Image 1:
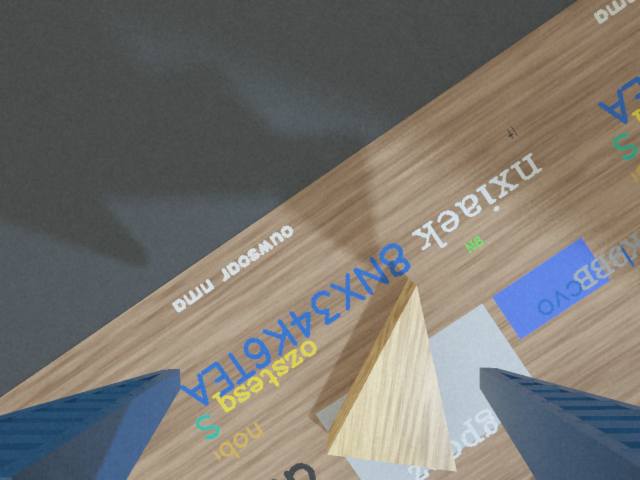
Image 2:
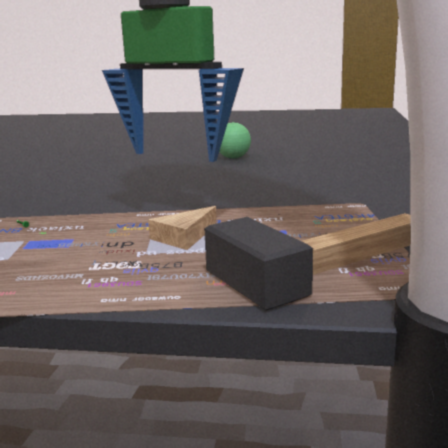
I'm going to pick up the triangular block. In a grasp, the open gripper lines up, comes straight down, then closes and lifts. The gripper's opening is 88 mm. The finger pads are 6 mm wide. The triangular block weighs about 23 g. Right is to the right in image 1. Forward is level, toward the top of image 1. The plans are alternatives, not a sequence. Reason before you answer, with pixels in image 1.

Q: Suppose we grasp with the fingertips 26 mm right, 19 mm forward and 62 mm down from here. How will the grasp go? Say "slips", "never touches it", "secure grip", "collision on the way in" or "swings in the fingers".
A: Open fingertips: (284, 284) and (502, 282)
Their height above the table: 11 mm
Way in: clear.
The fingers overlap it by 10 mm from their tips.
Width at the pads: 2 mm
Once gripped, the pads press on it about 20° from head-on.
Weight: about 23 g
Center of mass: (396, 395), 45 mm horizontally from the middle of where it's gripped
The pads can hold that.
Answer: secure grip

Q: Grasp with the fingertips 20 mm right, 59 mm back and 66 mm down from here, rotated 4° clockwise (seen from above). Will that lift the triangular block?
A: Open fingertips: (272, 459) and (481, 475)
Their height above the table: 7 mm
Way in: clear.
Between the pads: nothing. They close 4 mm to the side of it.
Answer: No
